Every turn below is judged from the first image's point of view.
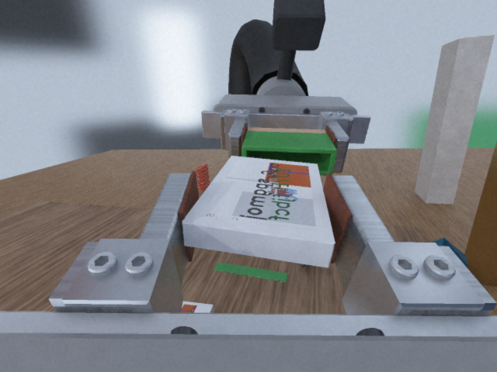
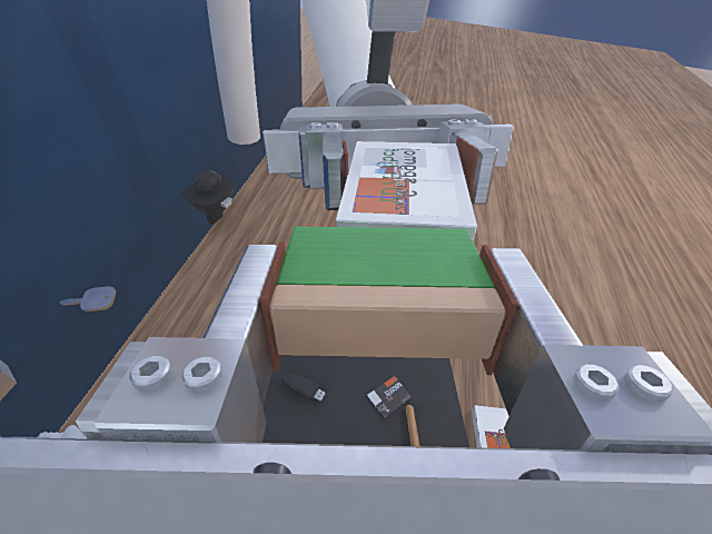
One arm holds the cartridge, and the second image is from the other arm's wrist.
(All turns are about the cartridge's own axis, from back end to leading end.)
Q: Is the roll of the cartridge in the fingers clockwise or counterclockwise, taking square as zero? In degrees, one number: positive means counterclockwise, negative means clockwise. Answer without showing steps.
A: -1
